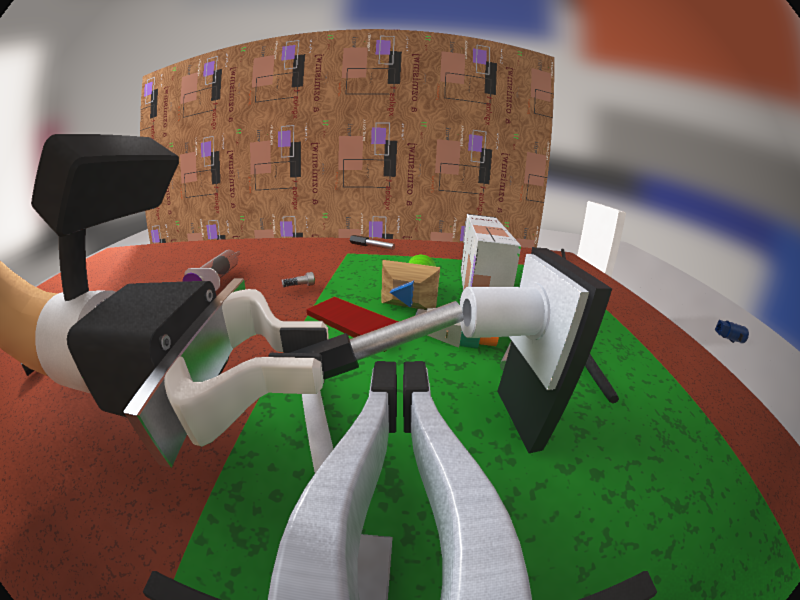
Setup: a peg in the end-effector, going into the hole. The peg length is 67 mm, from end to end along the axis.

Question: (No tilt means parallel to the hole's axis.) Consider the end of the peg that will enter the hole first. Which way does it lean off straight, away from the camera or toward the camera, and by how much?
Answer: Away from the camera, 3°
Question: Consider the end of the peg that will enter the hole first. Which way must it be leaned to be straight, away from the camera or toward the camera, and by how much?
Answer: Toward the camera, 3°
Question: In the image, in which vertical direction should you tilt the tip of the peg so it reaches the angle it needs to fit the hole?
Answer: Down
